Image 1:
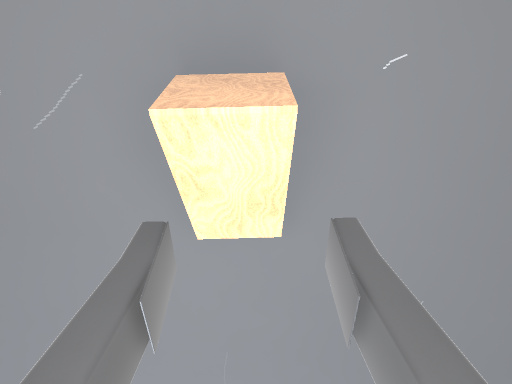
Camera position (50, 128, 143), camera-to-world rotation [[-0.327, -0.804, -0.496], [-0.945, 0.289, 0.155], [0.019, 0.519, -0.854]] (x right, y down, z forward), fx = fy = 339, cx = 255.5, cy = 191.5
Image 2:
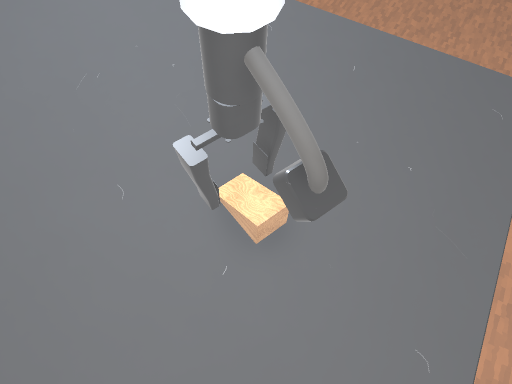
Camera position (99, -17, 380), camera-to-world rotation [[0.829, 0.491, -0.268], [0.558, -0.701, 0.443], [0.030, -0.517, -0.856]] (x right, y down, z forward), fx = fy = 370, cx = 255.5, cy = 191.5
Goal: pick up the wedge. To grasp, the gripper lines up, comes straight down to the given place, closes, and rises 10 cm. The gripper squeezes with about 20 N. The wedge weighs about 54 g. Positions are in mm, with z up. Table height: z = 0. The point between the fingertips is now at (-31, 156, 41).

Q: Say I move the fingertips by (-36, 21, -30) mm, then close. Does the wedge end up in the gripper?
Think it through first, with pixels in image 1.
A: Open fingertips: (178, 268) and (292, 265)
Their height above the table: 11 mm
Way in: clear.
Between the pads: nothing. They close 17 mm to the side of it.
Answer: No.

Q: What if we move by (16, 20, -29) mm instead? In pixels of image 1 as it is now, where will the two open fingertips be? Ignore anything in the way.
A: (127, 189) and (262, 186)

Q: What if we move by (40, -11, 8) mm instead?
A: (141, 157) and (338, 153)

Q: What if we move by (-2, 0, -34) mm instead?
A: (188, 202) and (314, 199)

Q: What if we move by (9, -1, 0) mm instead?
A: (164, 229) and (324, 226)

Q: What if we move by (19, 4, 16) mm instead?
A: (126, 237) and (312, 233)

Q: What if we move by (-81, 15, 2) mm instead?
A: (216, 372) and (334, 369)
